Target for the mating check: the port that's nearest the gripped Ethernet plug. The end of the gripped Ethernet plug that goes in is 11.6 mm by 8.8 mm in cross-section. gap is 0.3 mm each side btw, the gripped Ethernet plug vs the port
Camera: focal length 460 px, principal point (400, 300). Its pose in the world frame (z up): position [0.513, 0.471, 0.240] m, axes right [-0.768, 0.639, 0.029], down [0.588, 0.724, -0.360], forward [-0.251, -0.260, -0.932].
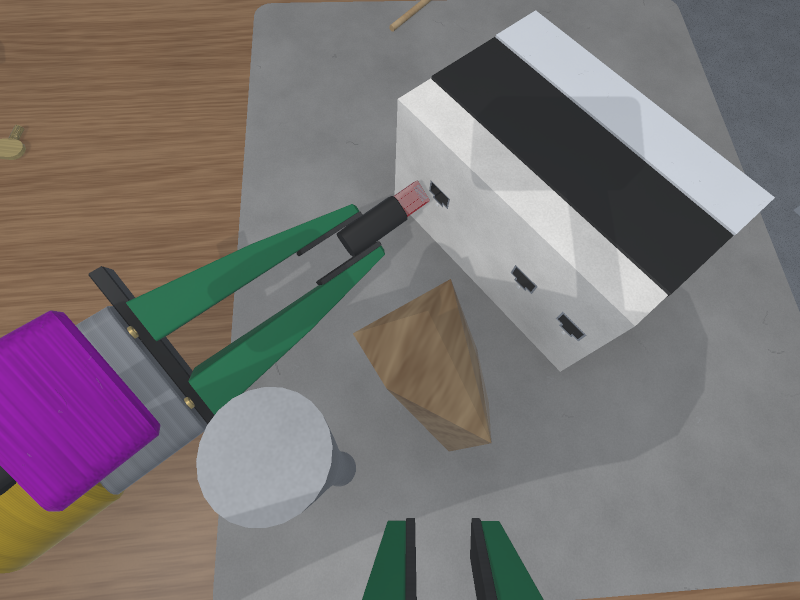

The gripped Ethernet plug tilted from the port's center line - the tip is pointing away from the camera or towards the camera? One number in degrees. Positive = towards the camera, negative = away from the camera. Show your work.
If it were straight, the gripped Ethernet plug would be seen about 65° from end-on
It's seen about 70° from end-on
Its back end leans 70 - 65 = 5° away from the camera, so its tip points towards the camera
Final answer: 5
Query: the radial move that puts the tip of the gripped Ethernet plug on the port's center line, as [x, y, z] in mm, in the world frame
[0.0, 7.2, 0.6]
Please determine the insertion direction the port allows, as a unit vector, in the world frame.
[-1.00, 0.00, 0.00]
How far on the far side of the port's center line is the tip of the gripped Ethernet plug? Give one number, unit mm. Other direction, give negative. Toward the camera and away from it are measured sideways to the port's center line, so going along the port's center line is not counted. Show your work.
Tip at (422, 191), port at (439, 194)
Gap along the axis ≈ 5.0 mm
Pushed straight in, it lands at (429, 185)
Its miss has a component of 3.2 px away from the camera
Scale that way ≈ 0.9 px/mm
Offset = 3.2 / 0.9 = 3.6 mm
Final answer: 3.6
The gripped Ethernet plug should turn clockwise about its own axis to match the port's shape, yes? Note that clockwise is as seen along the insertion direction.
no
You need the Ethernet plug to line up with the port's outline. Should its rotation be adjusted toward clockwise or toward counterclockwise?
It should be adjusted toward counterclockwise.
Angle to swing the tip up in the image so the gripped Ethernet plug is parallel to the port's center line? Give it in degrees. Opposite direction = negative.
0
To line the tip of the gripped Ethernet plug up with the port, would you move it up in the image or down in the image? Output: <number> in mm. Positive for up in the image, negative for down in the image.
-6.3
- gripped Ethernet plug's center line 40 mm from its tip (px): (356, 237)
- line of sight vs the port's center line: 64 degrees
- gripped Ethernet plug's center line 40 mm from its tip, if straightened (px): (357, 236)
